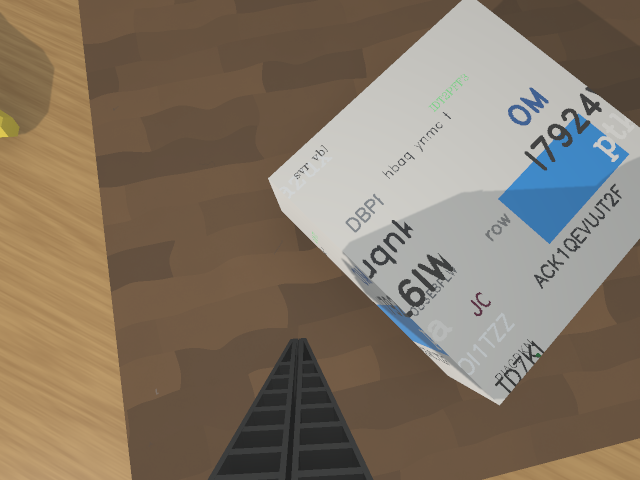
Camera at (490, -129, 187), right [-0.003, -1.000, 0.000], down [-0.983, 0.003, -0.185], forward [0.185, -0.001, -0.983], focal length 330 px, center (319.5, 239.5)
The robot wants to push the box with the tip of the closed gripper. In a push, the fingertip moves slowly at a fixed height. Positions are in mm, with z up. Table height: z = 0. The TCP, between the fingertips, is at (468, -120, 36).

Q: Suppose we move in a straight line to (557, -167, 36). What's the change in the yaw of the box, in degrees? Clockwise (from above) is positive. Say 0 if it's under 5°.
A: 25

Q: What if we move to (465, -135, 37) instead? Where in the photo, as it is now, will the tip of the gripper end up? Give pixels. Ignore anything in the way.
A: (332, 360)

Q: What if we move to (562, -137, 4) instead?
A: (332, 175)
